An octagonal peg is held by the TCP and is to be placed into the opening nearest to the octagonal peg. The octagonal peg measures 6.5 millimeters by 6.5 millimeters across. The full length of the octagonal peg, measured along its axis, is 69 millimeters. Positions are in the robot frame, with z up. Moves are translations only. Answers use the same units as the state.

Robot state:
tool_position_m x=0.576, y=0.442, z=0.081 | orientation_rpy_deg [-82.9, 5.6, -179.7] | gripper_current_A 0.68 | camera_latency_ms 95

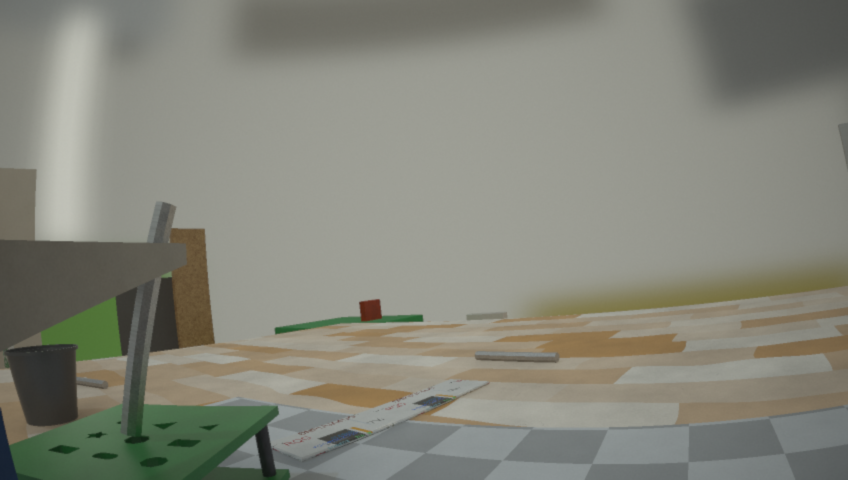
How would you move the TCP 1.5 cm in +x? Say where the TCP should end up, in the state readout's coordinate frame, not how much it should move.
x=0.591, y=0.442, z=0.081
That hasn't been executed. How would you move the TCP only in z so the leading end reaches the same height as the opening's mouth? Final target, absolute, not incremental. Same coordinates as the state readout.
x=0.576, y=0.442, z=0.079
